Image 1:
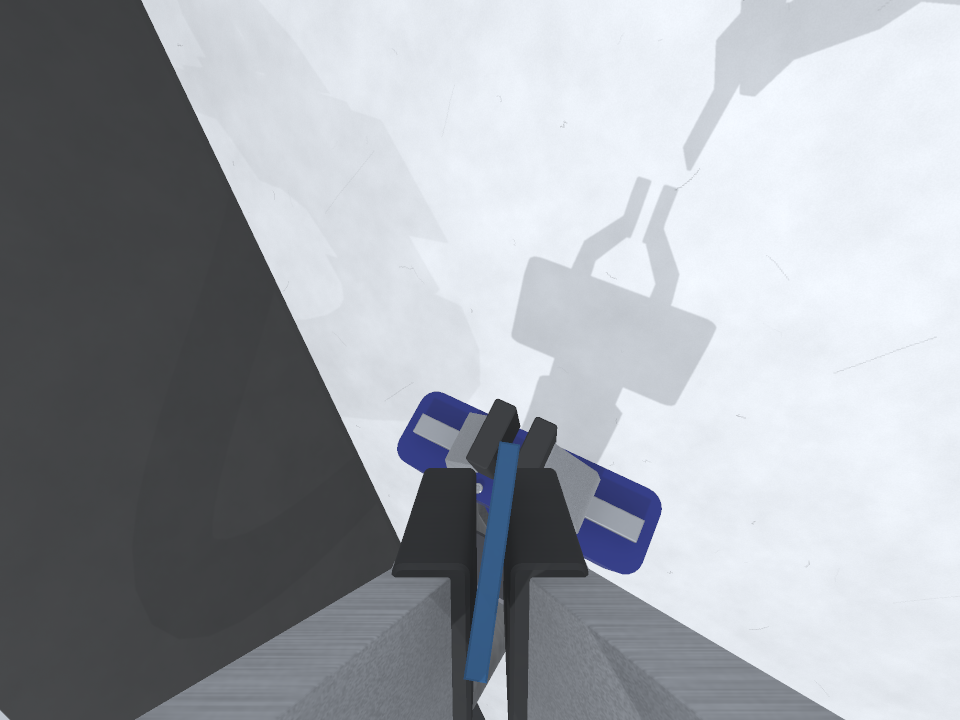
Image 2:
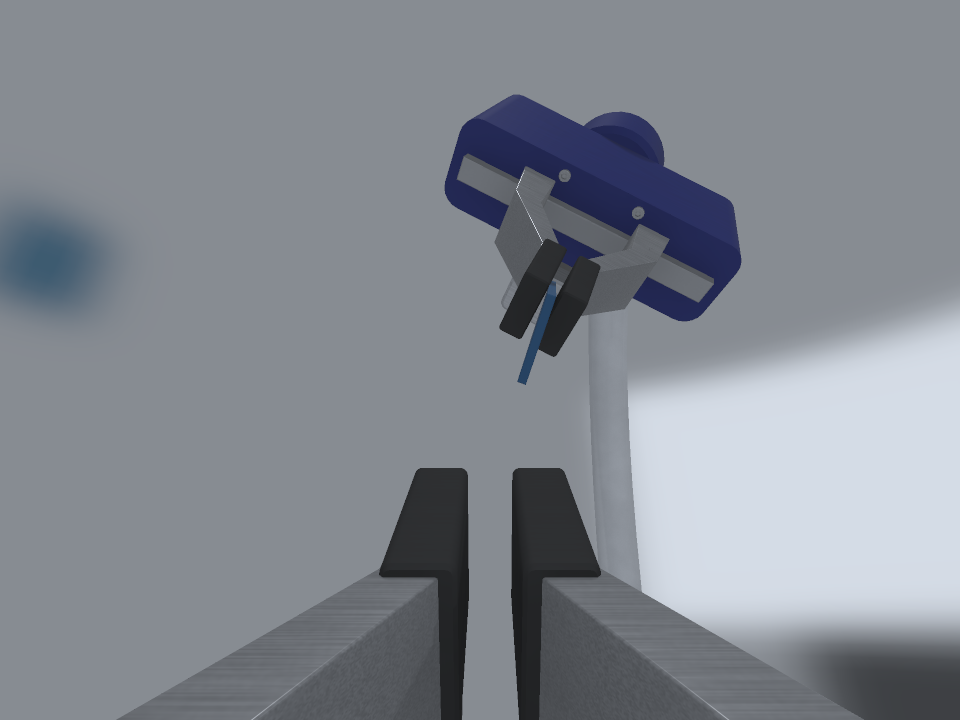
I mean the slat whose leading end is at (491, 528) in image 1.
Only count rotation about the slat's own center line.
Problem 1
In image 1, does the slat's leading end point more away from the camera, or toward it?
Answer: away
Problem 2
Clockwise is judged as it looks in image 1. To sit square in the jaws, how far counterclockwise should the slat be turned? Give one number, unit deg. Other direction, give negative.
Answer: 9
